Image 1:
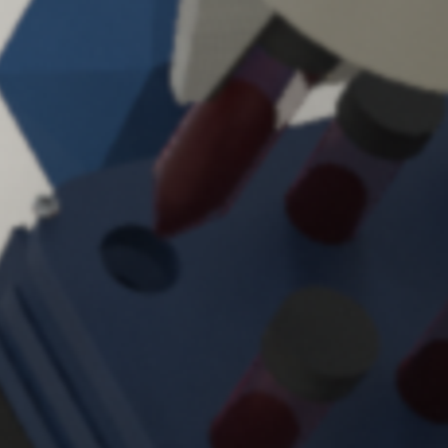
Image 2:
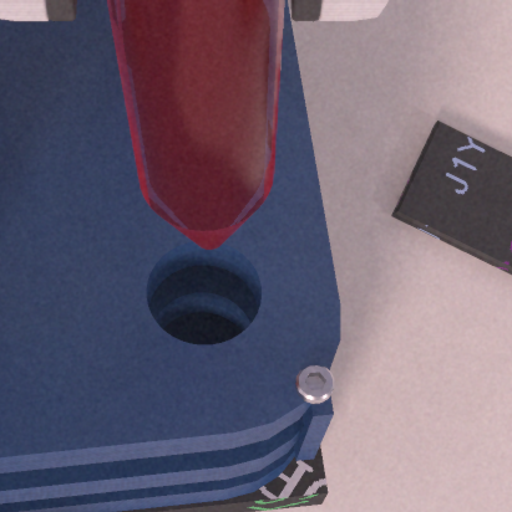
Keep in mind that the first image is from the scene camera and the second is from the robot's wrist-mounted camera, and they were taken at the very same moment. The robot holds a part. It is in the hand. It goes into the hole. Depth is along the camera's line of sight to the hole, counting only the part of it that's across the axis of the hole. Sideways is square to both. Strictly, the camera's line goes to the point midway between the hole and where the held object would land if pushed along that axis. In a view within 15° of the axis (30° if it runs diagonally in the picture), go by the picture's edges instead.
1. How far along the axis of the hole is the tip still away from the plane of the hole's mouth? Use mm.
11.5 mm
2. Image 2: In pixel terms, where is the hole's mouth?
[204, 292]
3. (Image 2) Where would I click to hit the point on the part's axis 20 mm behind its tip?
[204, 138]
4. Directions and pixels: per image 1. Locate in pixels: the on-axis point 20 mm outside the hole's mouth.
[177, 194]
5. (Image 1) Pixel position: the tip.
[162, 231]
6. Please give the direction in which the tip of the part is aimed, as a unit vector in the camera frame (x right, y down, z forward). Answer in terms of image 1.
[-0.30, 0.53, 0.79]
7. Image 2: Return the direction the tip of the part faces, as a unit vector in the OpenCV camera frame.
[0.05, 0.28, 0.96]
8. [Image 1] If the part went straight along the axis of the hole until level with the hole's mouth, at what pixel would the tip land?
[142, 267]
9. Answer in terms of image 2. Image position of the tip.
[209, 236]
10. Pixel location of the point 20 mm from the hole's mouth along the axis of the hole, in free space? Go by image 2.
[207, 213]
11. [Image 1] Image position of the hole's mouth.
[140, 258]
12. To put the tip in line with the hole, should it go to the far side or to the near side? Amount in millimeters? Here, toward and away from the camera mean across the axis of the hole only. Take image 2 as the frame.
2.0 mm to the near side
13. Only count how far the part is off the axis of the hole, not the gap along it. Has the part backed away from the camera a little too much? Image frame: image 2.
Yes
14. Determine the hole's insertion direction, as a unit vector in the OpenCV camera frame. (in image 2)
[0.00, 0.27, 0.96]
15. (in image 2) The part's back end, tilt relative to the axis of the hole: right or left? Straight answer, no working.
left
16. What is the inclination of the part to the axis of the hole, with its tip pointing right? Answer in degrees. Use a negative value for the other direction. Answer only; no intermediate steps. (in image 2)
3.2
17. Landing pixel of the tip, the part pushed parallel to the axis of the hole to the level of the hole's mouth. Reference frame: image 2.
[207, 279]
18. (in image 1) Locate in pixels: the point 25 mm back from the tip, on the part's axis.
[218, 147]
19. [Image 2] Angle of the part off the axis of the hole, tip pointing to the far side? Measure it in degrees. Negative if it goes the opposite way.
-0.4
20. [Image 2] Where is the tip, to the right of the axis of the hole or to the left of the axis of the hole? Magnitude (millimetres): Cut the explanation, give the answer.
0.5 mm right
